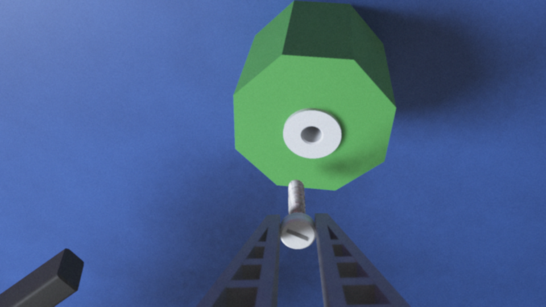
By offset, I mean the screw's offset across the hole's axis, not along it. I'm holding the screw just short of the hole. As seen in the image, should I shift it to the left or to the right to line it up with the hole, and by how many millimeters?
To the right, 3.5 mm
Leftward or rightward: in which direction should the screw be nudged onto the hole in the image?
Rightward
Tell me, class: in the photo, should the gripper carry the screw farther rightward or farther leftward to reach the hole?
It should carry it farther rightward.
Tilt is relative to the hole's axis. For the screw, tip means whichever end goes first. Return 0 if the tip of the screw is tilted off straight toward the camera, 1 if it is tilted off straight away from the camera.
1
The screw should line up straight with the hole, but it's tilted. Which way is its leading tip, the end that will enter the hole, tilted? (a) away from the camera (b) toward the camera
a
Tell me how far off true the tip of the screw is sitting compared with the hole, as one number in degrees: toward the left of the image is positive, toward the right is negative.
4.0°
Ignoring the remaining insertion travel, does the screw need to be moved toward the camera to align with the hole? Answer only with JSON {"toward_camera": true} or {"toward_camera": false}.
{"toward_camera": true}
